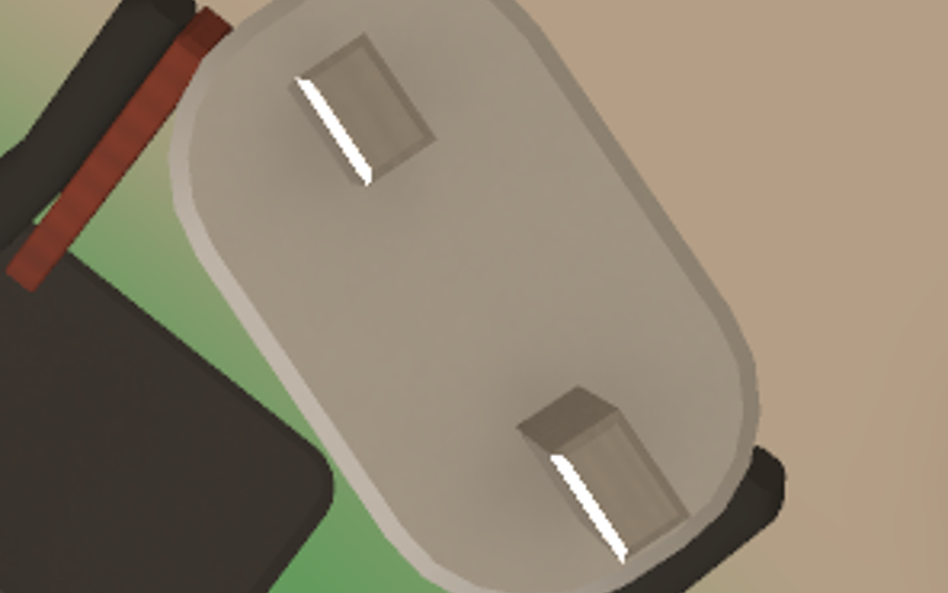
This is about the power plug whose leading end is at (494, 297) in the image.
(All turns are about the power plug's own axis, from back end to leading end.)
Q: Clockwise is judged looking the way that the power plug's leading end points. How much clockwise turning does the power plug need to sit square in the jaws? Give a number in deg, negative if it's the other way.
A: 18
